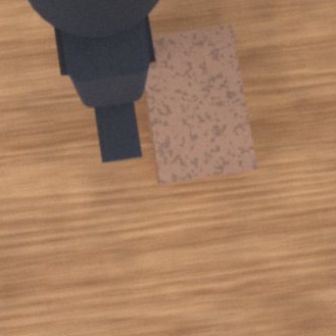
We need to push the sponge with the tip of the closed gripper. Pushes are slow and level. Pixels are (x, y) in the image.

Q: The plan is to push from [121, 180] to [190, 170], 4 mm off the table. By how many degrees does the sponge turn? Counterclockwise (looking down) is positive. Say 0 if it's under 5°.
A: 26
